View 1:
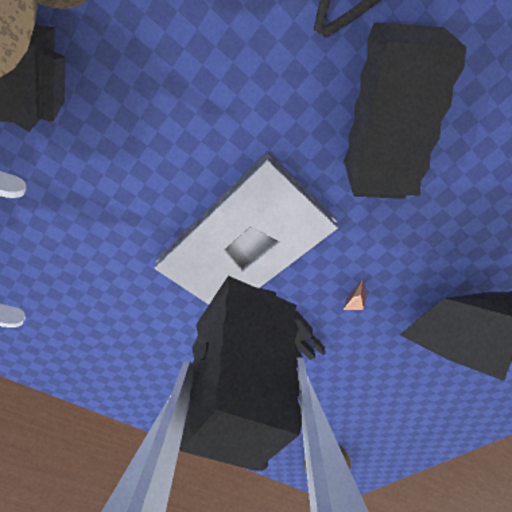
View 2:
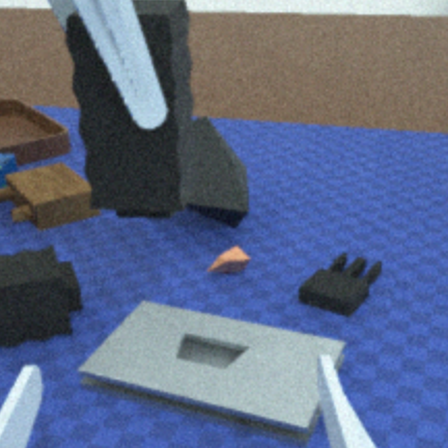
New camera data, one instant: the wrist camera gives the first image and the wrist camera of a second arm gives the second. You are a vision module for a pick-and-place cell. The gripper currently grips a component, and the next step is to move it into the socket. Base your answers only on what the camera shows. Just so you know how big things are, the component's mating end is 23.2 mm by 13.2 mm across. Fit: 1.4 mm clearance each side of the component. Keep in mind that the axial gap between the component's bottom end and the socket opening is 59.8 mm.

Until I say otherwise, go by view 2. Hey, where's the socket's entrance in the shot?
(208, 350)

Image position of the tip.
(148, 209)

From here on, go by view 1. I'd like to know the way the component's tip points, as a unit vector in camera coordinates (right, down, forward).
[0.01, -0.72, 0.70]

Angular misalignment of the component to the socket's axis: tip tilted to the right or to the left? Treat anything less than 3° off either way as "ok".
ok

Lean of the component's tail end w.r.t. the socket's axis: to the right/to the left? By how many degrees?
left, 1°

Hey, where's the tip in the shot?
(245, 303)

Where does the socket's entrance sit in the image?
(249, 248)

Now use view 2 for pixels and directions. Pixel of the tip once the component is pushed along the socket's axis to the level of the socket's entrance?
(162, 361)

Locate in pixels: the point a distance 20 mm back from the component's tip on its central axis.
(142, 148)

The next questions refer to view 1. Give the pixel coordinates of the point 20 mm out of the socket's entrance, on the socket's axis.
(248, 273)

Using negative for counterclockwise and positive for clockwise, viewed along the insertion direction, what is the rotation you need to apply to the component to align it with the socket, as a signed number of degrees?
+15°

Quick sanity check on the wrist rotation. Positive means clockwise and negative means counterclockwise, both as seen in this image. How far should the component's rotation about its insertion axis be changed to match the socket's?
15°

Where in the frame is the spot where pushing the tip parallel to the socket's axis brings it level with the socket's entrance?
(249, 217)

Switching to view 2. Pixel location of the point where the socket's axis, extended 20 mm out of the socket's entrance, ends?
(206, 304)

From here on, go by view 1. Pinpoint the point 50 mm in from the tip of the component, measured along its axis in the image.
(239, 415)

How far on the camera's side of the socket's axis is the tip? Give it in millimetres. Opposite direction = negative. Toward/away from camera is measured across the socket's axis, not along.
17.9

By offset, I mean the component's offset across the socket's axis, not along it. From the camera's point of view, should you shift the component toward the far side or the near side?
The far side
